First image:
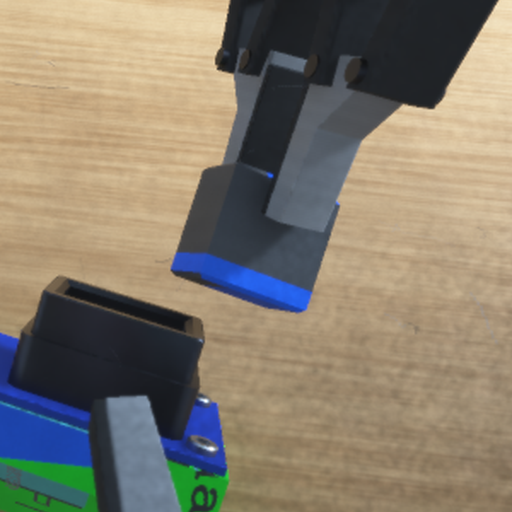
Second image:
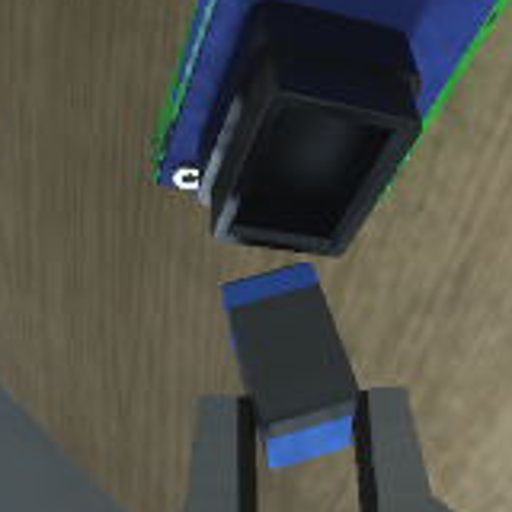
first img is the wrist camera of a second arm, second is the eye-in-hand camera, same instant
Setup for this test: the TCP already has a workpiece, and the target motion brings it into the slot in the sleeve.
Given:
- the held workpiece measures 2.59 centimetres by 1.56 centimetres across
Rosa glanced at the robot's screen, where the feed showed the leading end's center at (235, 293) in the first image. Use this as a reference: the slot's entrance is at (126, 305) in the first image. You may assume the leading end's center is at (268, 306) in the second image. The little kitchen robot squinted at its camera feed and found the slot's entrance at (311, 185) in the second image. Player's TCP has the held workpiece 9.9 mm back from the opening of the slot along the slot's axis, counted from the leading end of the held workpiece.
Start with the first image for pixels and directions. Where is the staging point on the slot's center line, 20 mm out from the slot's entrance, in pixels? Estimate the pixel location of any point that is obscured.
(152, 221)
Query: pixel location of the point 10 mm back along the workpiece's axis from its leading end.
(249, 250)
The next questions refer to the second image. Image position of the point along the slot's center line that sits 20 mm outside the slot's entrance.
(325, 283)
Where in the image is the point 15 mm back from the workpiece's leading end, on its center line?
(292, 379)
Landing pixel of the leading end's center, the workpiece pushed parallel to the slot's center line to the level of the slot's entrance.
(263, 262)
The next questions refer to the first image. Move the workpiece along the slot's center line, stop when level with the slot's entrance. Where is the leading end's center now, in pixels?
(221, 335)
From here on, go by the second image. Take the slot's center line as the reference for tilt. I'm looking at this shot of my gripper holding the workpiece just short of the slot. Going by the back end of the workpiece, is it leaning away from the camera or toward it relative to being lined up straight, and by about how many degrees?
Away from the camera, 6°
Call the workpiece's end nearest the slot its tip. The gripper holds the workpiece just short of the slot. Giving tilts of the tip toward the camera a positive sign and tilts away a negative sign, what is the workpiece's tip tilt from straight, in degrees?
+6°
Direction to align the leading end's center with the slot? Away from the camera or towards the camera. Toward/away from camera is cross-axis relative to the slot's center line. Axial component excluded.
towards
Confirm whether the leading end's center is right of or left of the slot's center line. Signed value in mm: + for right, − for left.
-10
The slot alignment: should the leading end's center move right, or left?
right
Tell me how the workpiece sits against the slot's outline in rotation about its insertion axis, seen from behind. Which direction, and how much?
Counterclockwise, 21 degrees
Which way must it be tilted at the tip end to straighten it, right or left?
right
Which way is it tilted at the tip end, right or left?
left
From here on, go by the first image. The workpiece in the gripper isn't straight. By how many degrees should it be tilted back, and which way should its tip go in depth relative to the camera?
13°, tip away from the camera
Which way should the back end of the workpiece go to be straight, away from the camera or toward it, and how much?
Toward the camera, 13 degrees.
